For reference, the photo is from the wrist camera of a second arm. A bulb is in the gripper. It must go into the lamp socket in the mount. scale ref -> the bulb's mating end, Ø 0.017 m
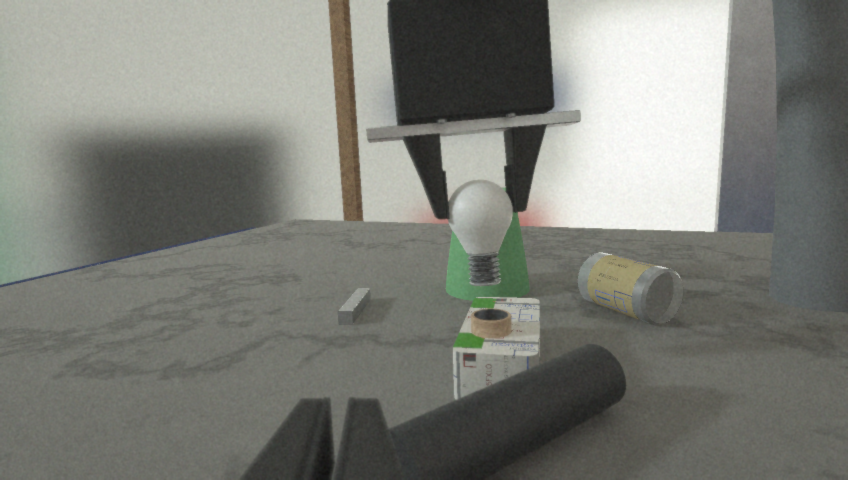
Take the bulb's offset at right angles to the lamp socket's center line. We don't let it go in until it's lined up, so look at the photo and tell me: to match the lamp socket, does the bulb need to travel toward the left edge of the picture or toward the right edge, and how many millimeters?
Toward the right edge, 3 mm
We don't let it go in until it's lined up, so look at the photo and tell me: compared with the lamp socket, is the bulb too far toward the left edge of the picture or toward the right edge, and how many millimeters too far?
Toward the left edge, 3 mm
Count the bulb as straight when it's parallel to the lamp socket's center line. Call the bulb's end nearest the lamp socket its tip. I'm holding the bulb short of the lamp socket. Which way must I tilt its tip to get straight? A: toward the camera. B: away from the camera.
B
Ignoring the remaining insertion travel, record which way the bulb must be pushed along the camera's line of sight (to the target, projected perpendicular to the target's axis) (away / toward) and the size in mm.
Toward, 9 mm
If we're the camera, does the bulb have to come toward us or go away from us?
toward us
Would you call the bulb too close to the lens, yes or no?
No
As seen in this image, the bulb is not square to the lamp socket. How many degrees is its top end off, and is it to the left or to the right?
3 degrees, to the left
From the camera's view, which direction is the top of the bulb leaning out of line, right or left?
Left
